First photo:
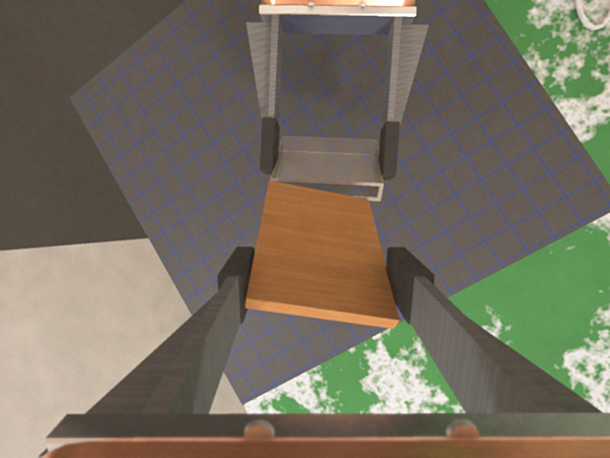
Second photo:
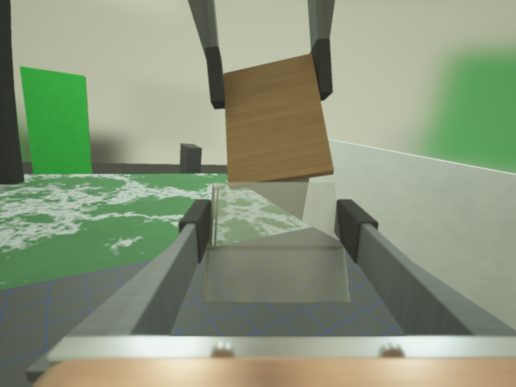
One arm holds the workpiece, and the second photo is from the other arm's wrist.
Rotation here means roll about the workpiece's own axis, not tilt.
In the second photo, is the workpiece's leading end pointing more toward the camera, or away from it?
Toward

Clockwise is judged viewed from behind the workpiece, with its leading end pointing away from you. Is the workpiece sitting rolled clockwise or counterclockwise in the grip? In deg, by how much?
Clockwise, 12 degrees

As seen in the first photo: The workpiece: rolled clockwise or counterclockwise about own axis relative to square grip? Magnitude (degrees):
Clockwise, 12 degrees

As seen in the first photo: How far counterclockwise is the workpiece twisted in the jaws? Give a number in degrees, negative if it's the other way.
-12
